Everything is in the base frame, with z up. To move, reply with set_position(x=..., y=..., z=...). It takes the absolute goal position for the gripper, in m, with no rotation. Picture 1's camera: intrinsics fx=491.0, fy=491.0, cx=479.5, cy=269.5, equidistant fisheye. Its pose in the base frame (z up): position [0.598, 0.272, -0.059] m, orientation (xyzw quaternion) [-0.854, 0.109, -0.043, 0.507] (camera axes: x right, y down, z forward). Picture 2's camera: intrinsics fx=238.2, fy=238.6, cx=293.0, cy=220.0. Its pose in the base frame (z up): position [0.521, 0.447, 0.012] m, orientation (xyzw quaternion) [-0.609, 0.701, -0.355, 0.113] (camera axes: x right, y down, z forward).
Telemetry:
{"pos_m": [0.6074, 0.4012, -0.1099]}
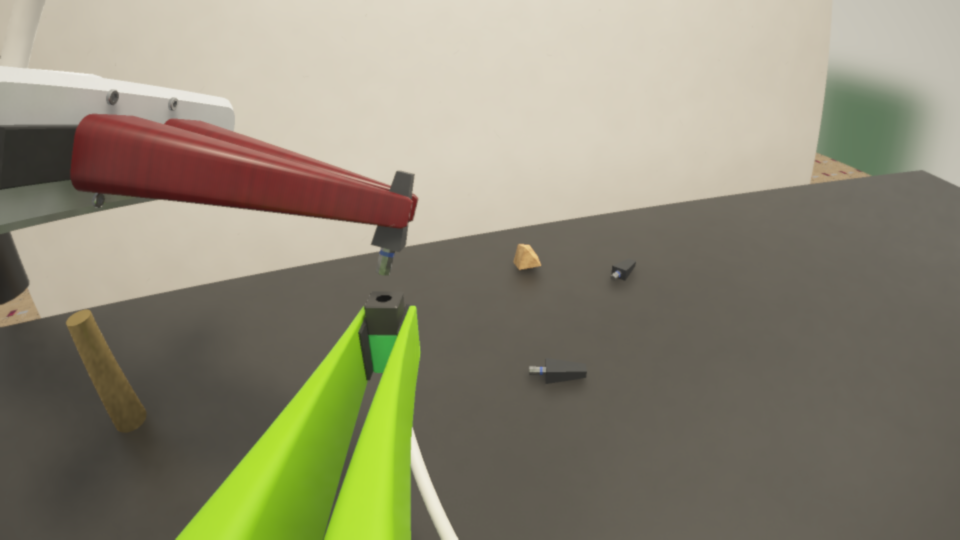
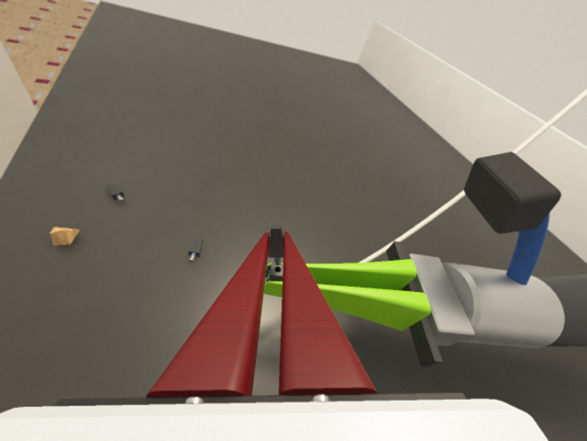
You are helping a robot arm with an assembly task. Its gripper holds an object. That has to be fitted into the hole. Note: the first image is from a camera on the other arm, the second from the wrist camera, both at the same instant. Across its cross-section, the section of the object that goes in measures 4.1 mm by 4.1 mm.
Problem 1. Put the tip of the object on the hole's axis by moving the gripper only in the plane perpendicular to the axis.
set_position(x=0.6069, y=0.4001, z=-0.1098)
